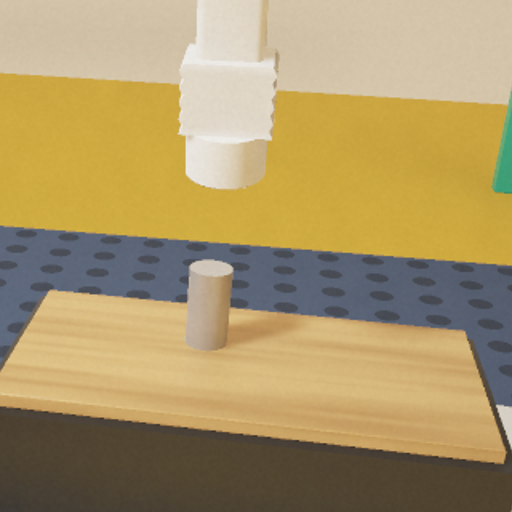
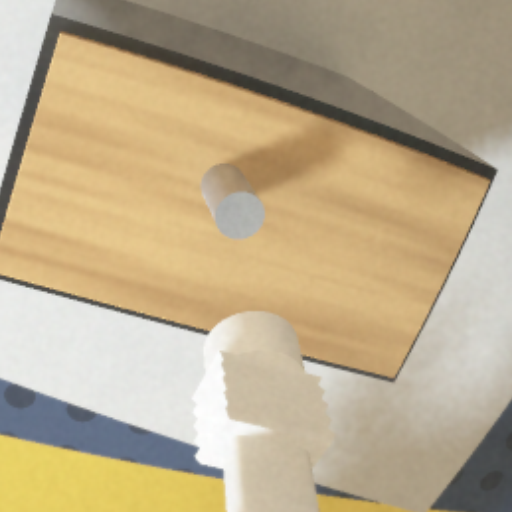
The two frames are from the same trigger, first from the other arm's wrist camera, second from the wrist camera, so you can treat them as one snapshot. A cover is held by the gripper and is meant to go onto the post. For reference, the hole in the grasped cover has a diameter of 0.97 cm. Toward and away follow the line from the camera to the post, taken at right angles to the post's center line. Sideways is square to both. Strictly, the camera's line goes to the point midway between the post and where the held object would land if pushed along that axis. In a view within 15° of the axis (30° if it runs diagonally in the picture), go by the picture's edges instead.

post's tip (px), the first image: (211, 268)
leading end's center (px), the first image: (225, 171)
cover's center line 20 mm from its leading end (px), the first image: (230, 67)
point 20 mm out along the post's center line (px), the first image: (218, 174)
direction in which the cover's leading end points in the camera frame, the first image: [0.01, 0.80, 0.60]
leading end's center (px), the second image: (250, 347)
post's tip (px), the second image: (240, 215)
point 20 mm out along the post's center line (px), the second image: (265, 262)
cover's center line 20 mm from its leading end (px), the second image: (264, 442)
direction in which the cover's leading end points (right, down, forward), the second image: [0.09, -0.53, 0.84]
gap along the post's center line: 24.3 mm
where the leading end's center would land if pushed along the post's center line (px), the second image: (224, 279)
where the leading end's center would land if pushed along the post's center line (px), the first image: (215, 292)
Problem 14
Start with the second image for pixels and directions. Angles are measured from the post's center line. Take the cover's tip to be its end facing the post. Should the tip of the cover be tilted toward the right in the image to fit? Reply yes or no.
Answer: no
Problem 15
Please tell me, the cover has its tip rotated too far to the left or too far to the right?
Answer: Too far to the right.
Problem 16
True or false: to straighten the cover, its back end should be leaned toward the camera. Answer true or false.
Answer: true
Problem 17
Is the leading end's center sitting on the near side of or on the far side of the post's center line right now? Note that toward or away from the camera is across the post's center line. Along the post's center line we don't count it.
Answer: far side
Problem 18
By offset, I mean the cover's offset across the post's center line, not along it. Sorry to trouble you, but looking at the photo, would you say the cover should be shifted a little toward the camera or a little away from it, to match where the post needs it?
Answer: toward
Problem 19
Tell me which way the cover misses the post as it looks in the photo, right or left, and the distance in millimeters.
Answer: Left, 7.4 millimeters
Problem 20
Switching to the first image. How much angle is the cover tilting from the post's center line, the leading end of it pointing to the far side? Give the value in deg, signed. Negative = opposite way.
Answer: 11
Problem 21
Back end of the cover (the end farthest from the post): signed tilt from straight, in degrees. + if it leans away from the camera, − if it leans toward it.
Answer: -11°
